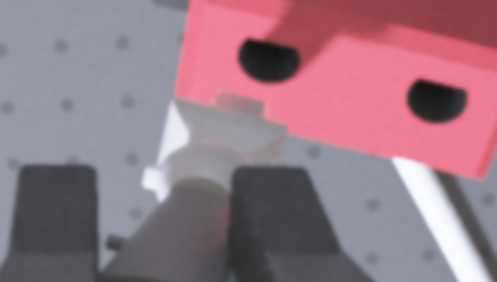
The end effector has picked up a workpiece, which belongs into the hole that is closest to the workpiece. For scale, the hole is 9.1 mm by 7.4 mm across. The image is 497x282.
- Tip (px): (239, 109)
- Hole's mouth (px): (268, 58)
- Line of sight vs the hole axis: 35 deg
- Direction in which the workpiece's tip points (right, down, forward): [0.25, -0.28, 0.93]
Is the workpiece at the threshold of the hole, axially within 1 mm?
No
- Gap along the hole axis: 9.8 mm
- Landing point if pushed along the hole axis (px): (249, 70)
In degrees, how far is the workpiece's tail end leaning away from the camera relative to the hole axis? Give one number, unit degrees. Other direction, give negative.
-22
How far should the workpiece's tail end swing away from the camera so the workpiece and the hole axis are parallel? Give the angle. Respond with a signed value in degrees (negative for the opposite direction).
22
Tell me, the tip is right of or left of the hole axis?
Left
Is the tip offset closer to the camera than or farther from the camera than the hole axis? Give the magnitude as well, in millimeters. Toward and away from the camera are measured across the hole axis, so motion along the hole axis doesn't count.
Farther, 2.7 mm
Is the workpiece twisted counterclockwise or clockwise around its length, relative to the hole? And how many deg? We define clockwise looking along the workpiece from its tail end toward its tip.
0 deg
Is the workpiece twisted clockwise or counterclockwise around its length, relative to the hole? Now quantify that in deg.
0 deg
